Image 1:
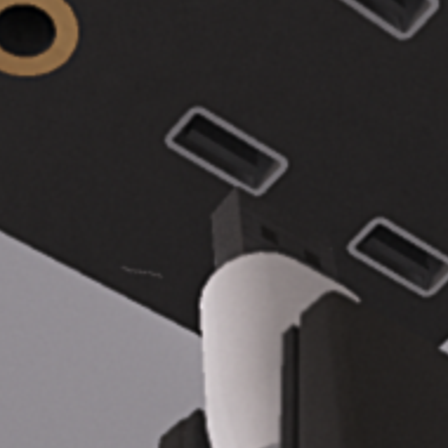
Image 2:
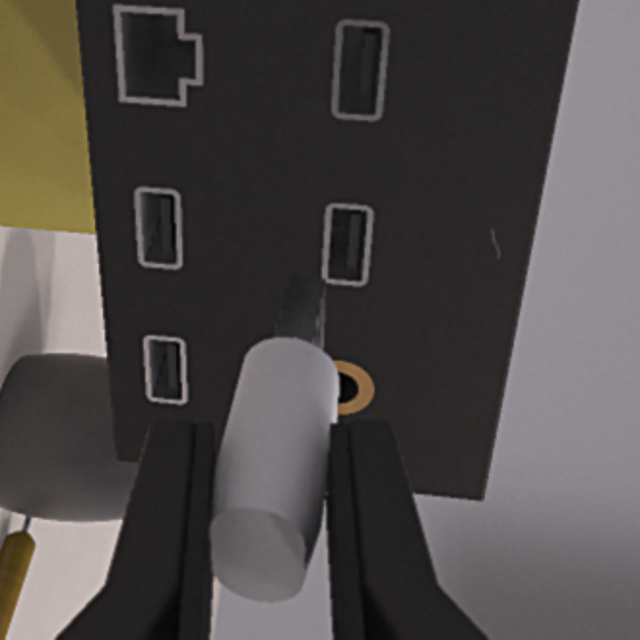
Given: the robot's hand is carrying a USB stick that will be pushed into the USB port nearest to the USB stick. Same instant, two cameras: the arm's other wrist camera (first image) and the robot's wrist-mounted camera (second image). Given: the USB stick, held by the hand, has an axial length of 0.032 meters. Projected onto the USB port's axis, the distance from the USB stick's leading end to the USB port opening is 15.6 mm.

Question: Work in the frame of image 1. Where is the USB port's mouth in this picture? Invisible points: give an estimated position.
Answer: [227, 152]
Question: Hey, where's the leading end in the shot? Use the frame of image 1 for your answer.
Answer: [271, 225]
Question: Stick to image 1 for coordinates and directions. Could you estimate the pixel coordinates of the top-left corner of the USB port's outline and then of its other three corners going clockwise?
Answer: [196, 111], [283, 163], [256, 191], [170, 140]
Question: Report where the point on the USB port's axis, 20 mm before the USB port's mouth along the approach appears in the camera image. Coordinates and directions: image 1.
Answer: [232, 277]
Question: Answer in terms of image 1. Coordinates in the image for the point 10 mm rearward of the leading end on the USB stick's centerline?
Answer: [281, 294]
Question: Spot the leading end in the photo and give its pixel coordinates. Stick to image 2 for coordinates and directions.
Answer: [306, 312]
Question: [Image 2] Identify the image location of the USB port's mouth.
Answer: [347, 245]
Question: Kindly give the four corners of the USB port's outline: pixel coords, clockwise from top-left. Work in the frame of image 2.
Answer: [331, 207], [368, 210], [362, 281], [327, 278]
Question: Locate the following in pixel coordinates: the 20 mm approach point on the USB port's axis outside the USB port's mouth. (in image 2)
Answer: [340, 353]
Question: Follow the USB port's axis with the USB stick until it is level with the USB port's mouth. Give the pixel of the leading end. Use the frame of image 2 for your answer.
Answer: [315, 232]
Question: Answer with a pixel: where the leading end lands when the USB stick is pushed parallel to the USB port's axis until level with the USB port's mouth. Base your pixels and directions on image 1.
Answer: [262, 133]
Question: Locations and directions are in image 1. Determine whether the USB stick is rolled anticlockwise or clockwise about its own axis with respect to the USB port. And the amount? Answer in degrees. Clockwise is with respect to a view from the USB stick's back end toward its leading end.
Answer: anticlockwise, 1°
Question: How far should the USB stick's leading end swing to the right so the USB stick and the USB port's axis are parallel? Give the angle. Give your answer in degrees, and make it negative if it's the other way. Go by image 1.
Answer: 2
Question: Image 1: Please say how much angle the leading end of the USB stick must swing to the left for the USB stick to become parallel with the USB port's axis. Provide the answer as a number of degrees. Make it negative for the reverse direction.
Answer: -2
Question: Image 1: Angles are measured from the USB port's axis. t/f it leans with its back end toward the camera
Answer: true
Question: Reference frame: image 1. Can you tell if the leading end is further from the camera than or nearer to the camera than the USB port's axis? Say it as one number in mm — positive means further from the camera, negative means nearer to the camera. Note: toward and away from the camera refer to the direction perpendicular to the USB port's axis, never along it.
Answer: -2.2
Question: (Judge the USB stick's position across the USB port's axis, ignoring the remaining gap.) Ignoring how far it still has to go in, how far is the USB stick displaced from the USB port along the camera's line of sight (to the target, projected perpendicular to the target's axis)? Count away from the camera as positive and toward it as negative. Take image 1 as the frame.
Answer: -2.2 mm
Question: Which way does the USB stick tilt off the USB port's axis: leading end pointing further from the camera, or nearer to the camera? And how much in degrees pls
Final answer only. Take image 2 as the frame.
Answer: 0°
